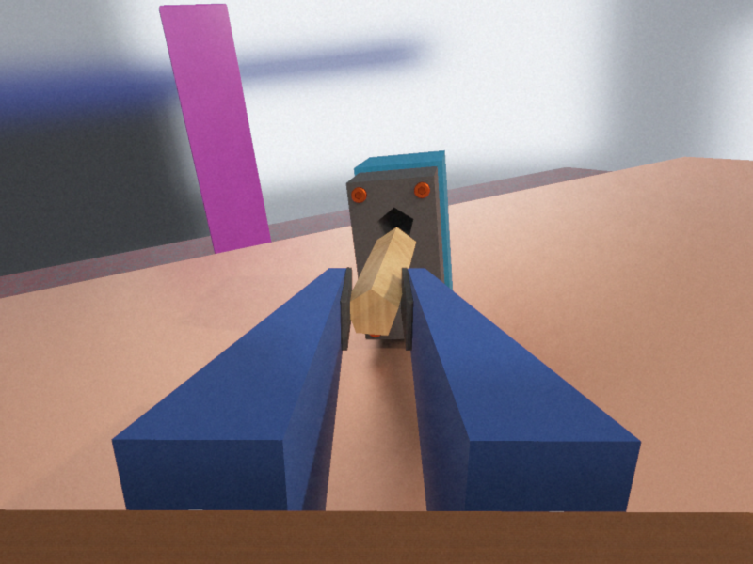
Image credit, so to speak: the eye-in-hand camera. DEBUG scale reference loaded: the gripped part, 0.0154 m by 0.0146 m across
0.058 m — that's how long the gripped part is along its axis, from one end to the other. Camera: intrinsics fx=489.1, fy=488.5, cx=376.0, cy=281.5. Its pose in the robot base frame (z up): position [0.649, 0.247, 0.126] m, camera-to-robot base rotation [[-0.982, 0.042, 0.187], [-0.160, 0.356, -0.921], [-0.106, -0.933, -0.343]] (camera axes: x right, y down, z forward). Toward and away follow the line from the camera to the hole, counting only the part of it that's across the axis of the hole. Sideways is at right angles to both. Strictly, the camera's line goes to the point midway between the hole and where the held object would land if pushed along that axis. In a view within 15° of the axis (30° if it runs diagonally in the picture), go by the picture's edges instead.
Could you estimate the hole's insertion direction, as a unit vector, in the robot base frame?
[0.00, -1.00, 0.00]
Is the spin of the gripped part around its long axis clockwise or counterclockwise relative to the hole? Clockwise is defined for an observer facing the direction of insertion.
clockwise
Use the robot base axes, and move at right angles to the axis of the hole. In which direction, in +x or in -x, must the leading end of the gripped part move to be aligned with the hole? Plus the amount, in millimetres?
3.4 mm +x
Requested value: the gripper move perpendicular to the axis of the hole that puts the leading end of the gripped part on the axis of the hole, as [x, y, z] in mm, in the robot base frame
[3.4, 0.0, 1.7]
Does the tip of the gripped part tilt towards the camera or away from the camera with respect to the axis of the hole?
towards
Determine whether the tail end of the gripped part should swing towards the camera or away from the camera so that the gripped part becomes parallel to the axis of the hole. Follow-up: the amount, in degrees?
2 deg towards
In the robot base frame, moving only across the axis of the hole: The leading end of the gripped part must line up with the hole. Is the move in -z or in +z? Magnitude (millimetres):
1.7 mm +z
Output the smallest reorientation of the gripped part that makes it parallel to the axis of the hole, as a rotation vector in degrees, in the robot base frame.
[3, 0, 0]
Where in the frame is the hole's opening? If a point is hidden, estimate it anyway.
(395, 226)
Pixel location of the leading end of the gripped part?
(396, 246)
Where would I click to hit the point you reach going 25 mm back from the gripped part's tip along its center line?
(387, 270)
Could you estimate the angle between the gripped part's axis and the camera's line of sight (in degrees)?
21
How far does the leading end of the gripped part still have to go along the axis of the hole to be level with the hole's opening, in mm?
27.1 mm
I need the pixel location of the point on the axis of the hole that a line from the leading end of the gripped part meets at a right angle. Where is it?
(387, 243)
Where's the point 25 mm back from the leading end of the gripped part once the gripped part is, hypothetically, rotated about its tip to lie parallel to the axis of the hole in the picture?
(387, 267)
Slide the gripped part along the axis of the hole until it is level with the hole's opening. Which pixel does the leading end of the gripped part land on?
(403, 229)
